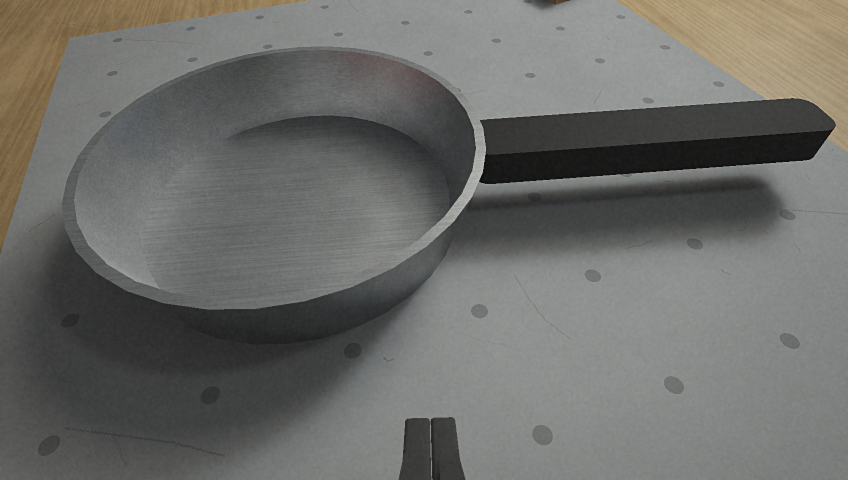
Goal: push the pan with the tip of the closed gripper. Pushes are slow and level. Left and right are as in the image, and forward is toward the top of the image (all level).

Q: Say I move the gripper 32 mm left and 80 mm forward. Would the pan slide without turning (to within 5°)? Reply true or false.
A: true

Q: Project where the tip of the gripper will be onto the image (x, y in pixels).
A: (334, 198)

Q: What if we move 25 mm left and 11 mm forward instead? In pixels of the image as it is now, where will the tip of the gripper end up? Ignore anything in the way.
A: (327, 398)
